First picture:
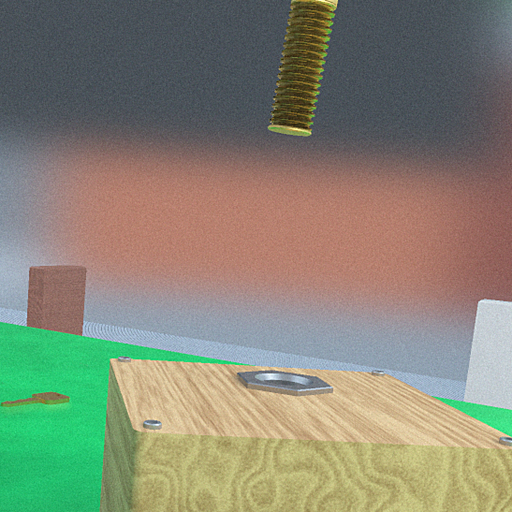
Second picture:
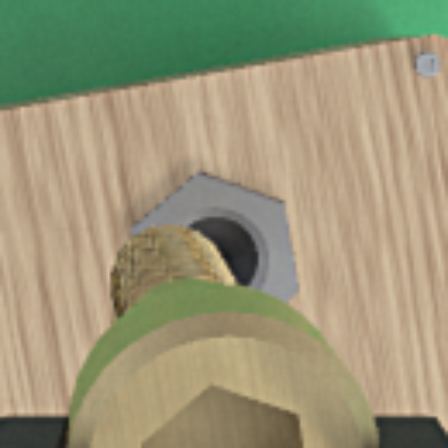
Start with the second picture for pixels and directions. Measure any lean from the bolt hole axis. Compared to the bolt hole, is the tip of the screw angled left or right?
Left.

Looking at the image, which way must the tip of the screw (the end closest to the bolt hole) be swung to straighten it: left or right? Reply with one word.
right

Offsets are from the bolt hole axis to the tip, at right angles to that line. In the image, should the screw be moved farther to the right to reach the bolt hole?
Yes

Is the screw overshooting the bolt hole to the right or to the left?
left

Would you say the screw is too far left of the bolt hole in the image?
Yes

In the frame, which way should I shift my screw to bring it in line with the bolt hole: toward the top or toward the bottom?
bottom

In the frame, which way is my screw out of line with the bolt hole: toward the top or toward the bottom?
top

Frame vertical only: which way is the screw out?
Toward the top
